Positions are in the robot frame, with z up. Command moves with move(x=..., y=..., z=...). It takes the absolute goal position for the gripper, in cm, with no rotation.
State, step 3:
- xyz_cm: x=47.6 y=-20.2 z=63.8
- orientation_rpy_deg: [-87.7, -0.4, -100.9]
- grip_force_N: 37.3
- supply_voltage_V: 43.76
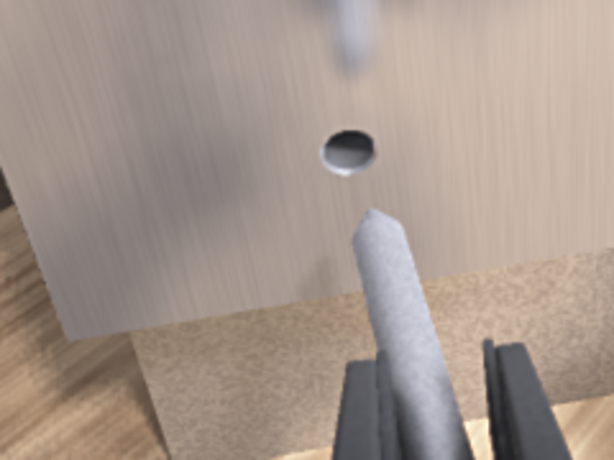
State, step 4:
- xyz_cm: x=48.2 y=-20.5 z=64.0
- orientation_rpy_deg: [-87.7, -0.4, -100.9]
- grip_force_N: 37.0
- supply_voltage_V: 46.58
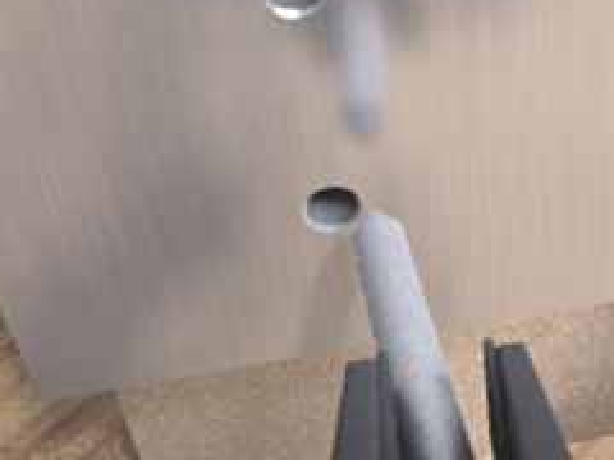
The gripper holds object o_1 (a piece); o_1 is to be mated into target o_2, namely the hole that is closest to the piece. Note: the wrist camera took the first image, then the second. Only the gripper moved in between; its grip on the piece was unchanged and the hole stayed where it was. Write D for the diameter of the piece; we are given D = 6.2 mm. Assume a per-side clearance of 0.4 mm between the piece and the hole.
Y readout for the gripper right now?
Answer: -20.5
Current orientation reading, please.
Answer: [-87.7, -0.4, -100.9]
